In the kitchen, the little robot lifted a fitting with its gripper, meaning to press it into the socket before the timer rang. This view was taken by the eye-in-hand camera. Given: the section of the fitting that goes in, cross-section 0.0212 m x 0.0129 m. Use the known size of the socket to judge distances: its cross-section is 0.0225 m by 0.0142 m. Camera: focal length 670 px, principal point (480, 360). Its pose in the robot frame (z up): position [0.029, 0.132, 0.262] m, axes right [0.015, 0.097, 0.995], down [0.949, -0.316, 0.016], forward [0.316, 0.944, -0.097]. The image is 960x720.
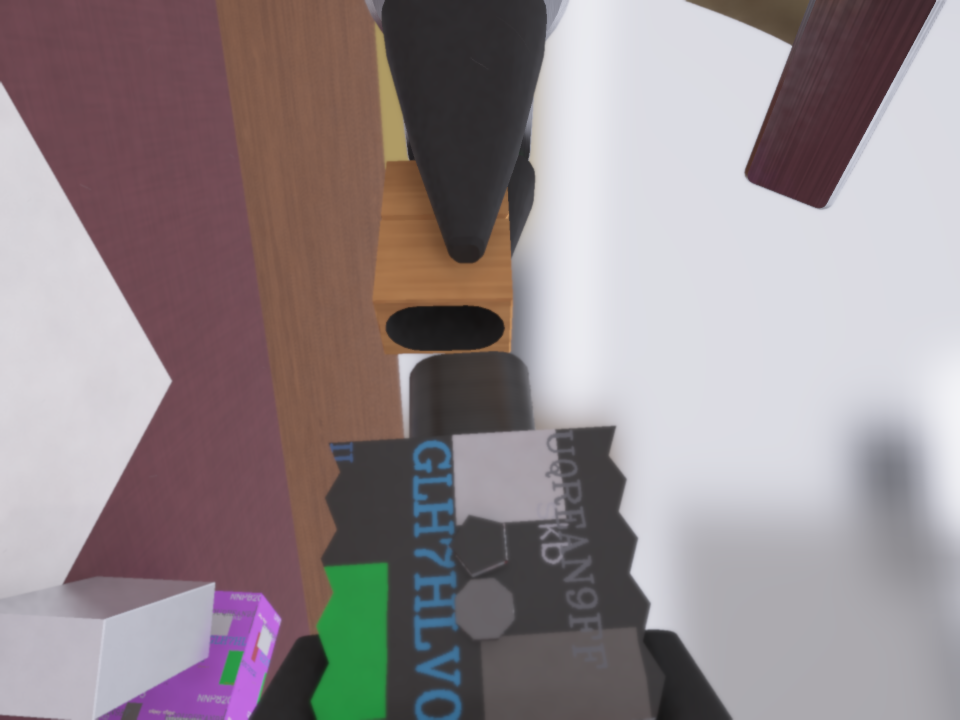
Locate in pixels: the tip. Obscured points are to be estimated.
(468, 371)
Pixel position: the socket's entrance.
(445, 329)
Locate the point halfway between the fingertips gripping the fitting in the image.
(486, 641)
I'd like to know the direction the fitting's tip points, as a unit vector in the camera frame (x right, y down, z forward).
[-0.06, -0.84, 0.54]
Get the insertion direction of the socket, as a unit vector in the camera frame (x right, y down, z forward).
[-0.01, -0.83, 0.56]
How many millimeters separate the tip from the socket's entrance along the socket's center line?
11 mm
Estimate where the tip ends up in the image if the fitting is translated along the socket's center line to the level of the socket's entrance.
(468, 322)
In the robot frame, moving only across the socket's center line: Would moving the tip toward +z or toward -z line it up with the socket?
-z
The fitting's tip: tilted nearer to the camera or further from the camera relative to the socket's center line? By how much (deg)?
Nearer, 1 deg
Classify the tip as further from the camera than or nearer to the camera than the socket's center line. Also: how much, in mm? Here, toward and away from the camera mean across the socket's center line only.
Nearer, 2 mm
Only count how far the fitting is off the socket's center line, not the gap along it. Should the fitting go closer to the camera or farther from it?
Farther
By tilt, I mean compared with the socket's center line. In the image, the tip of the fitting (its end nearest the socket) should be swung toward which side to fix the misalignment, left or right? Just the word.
right
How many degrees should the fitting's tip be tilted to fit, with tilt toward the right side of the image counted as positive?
3°
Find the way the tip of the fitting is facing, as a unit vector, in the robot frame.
[-0.62, 0.77, -0.13]
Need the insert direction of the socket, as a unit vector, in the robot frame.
[-0.61, 0.79, -0.08]
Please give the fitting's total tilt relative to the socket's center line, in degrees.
3 deg
